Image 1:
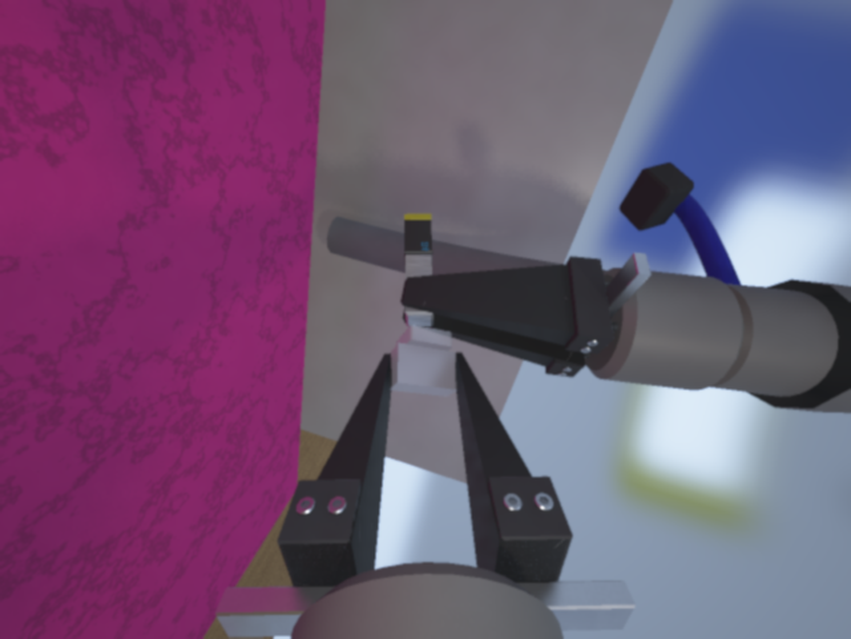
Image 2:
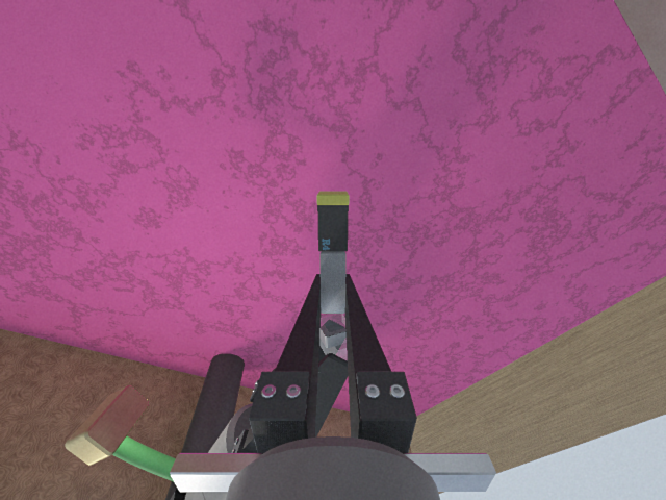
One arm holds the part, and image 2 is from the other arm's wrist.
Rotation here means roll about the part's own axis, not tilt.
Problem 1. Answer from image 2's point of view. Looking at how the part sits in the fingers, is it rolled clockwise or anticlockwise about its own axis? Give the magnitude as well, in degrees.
23° anticlockwise
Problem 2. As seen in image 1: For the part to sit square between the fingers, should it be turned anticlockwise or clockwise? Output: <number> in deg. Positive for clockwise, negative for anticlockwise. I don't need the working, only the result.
-23
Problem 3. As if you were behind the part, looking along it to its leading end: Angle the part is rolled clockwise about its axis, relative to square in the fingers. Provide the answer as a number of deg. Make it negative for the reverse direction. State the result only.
23
